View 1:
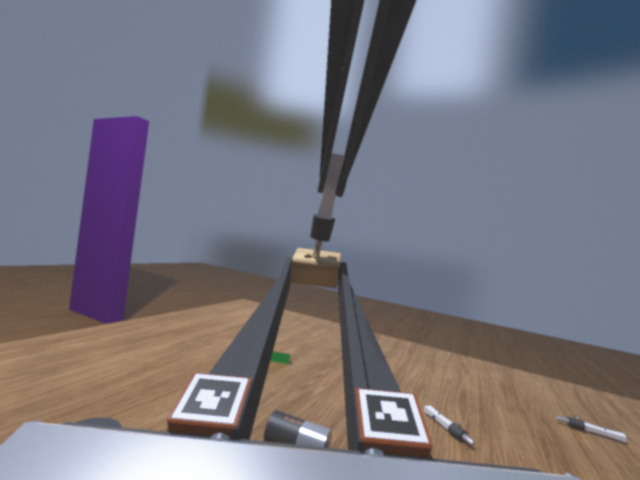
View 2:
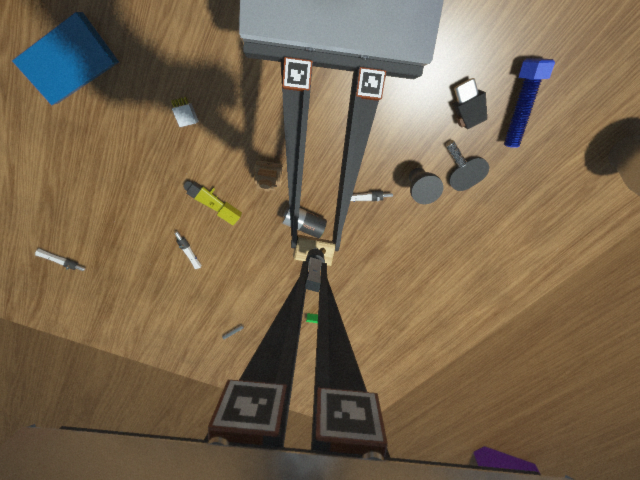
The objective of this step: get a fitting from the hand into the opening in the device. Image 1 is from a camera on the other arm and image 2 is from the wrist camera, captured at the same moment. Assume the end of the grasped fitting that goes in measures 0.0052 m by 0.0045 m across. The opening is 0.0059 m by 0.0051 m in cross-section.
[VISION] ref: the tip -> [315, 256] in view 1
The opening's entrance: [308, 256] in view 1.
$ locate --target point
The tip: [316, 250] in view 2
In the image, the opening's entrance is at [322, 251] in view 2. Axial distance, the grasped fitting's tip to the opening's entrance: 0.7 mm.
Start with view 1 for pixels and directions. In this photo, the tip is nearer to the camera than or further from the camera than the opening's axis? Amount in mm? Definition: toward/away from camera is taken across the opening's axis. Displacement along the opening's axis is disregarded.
Nearer, 0.3 mm

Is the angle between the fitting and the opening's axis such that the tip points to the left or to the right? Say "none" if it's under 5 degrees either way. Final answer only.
Left

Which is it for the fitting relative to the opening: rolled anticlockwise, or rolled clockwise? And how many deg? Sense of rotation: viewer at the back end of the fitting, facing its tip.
Can't tell exactly from this view: probably between 17 degrees clockwise and 16 degrees anticlockwise. I'd look again from closer, or from another side.

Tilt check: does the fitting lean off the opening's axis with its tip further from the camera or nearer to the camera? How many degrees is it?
Nearer, 8 degrees

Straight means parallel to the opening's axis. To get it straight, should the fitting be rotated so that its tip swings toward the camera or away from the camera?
Away from the camera

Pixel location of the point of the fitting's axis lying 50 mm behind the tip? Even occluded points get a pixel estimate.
[334, 173]

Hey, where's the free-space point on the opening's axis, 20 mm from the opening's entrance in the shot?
[309, 225]

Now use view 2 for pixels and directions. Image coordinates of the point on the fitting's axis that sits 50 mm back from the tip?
[313, 278]

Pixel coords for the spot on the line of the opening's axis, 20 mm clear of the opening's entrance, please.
[326, 256]

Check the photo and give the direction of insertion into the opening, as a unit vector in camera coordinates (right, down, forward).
[-0.11, -0.16, 0.98]

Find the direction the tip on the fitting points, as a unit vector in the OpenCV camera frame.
[0.05, -0.29, 0.96]

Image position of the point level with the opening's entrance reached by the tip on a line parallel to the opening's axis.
[316, 250]

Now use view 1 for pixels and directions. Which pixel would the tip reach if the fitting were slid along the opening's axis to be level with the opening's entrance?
[315, 257]
